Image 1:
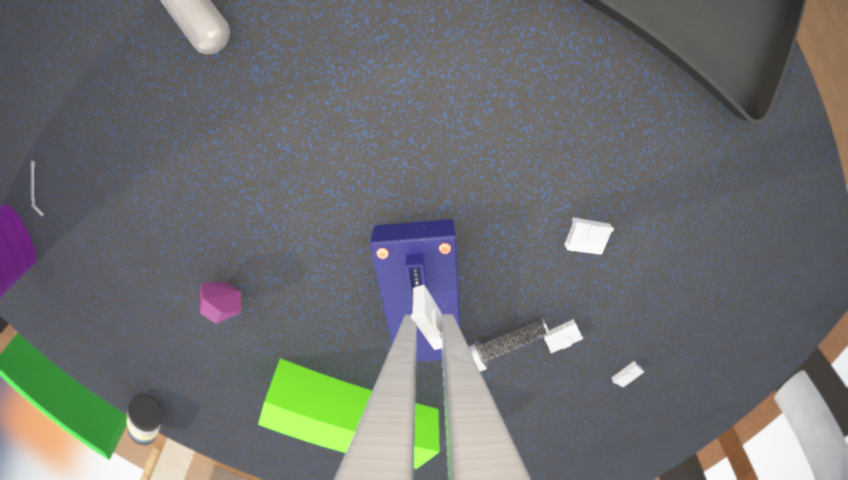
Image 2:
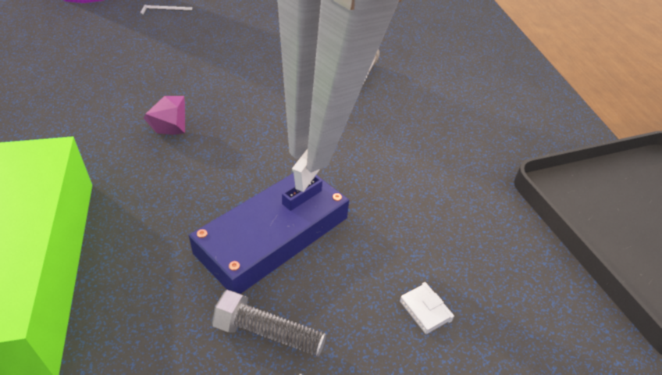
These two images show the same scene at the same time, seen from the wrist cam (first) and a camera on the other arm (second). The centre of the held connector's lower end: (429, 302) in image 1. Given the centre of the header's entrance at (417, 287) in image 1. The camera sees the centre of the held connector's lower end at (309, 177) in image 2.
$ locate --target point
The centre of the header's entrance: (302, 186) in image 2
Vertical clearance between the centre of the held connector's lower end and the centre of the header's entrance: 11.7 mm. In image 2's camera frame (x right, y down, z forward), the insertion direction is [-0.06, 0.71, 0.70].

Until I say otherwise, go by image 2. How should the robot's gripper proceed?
Swing the held connector's rear end 5° to the right and 5° away from the viewer, pivoting on its leading end. Roll it 18° clockwise, as seen from its rear end. Move the held connector 3.9 mm to the left and 4.1 mm away from the viewer. Then push it straight in.

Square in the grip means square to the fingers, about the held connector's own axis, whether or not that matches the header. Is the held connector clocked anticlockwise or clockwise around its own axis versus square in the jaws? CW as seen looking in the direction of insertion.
Anticlockwise

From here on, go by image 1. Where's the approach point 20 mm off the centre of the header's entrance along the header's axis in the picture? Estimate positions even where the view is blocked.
(416, 315)

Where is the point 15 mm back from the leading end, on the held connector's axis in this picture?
(429, 328)

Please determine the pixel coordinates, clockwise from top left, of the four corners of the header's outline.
(408, 267), (420, 266), (424, 305), (414, 305)

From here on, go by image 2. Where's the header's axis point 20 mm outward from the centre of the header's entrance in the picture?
(303, 161)

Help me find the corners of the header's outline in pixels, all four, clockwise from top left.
(284, 193), (313, 175), (319, 180), (290, 198)

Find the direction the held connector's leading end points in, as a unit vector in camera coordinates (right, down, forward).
[0.02, 0.66, 0.75]

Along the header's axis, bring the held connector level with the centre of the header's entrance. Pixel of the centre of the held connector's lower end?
(309, 191)

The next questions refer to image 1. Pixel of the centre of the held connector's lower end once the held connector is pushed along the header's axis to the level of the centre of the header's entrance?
(428, 286)
